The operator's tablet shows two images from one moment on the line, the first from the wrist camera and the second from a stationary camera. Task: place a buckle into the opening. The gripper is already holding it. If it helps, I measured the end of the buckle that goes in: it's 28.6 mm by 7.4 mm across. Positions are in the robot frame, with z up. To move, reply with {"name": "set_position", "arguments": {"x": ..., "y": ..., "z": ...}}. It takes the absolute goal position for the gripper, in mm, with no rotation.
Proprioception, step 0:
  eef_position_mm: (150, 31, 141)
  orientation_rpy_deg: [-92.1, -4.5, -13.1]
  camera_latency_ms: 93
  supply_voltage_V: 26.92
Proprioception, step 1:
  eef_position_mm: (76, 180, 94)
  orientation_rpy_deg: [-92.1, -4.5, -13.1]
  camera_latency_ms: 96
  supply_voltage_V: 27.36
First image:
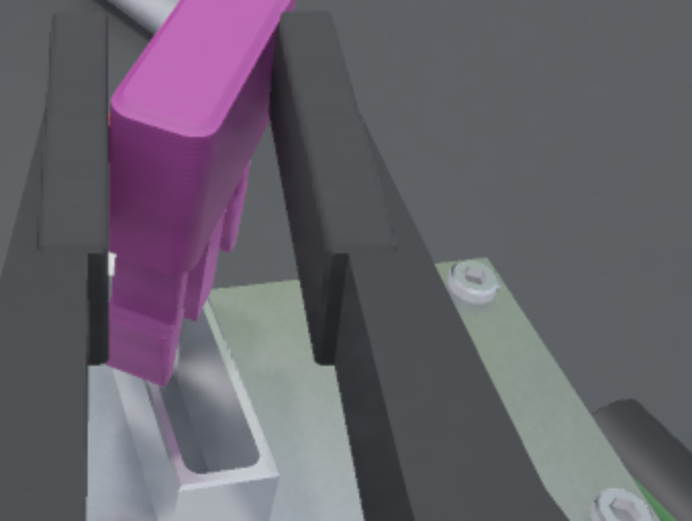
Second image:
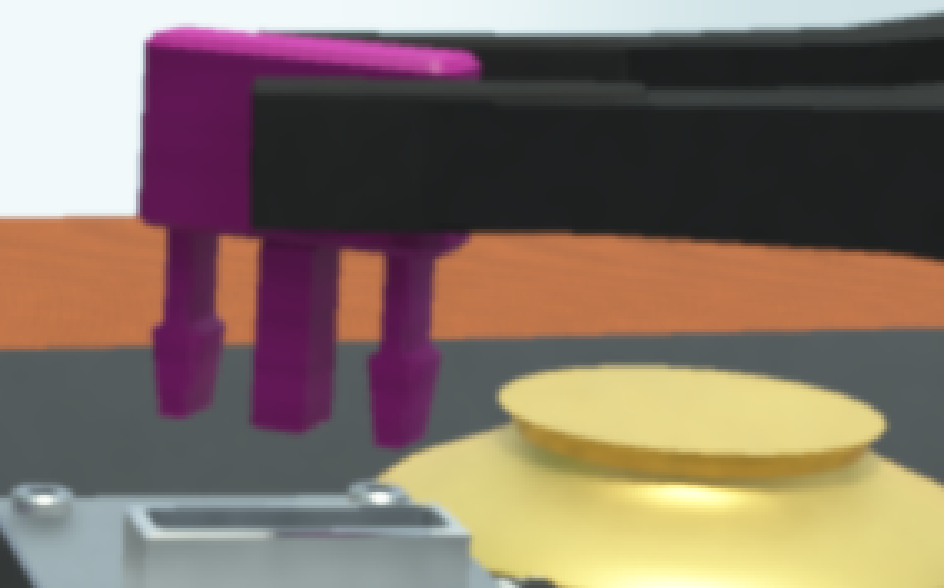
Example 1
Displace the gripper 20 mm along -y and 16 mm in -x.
{"name": "set_position", "arguments": {"x": 60, "y": 160, "z": 94}}
